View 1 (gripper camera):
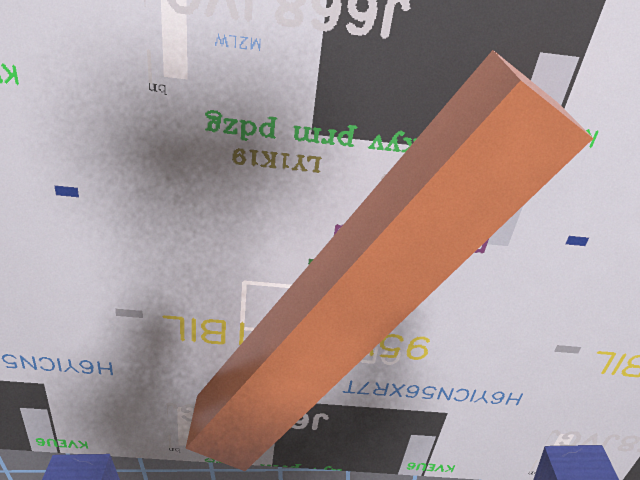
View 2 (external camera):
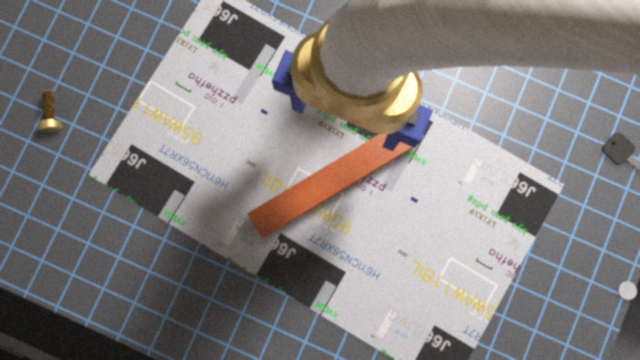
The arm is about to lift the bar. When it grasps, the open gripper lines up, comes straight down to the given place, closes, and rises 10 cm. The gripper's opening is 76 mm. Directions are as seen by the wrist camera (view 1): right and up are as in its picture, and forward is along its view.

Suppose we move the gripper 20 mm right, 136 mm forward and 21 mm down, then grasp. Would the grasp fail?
Yes.
